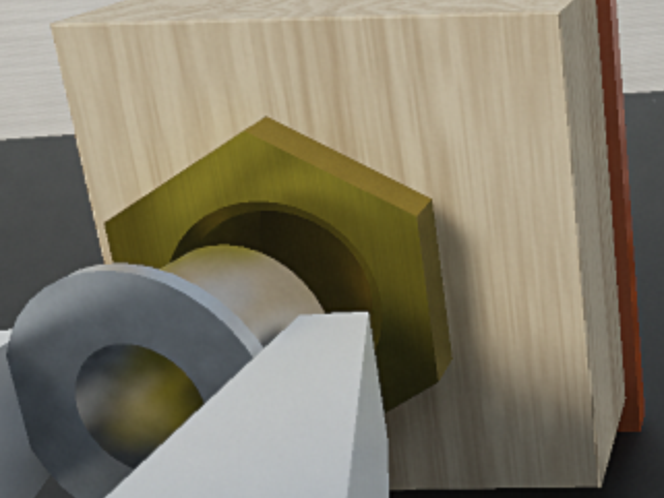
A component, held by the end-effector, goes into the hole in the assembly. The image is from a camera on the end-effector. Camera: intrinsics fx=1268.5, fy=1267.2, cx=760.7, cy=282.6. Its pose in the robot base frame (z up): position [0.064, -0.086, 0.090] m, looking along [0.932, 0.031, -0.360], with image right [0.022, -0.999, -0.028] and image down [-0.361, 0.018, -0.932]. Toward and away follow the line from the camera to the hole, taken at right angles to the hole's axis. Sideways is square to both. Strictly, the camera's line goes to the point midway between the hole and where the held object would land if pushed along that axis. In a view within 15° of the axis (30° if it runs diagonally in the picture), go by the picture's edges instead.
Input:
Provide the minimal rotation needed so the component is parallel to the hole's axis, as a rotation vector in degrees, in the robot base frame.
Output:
[0, 0, 9]
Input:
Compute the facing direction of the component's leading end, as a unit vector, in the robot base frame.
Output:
[0.99, -0.15, 0.00]
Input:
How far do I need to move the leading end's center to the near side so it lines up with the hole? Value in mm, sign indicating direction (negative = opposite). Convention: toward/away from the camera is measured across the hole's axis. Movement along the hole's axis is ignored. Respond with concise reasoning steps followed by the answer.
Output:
Leading end at (243, 336), hole at (274, 304)
Gap along the axis ≈ 10.1 mm
Pushed straight in, it lands at (276, 303)
Its miss has a component of 1.9 px to the near side
Scale that way ≈ 7.28 px/mm
Offset = 1.9 / 7.28 = 0.3 mm
Answer: -0.3
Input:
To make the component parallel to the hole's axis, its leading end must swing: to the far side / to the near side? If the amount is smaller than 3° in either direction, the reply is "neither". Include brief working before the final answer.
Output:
Leading end at (243, 336)
10 mm back along its center line: (192, 373)
If it were straight, that would be at (205, 374)
The difference has a component of 9.3 px to the far side
At about 8.08 px/mm, that's 9.3 / 8.08 = 1.2 mm
Its rear end leans asin(1.2 / 10) = 7° that way, so its leading end points to the near side
Answer: far side
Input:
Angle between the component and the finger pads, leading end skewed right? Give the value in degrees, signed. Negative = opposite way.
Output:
14
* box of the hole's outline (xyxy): [180, 215, 368, 388]
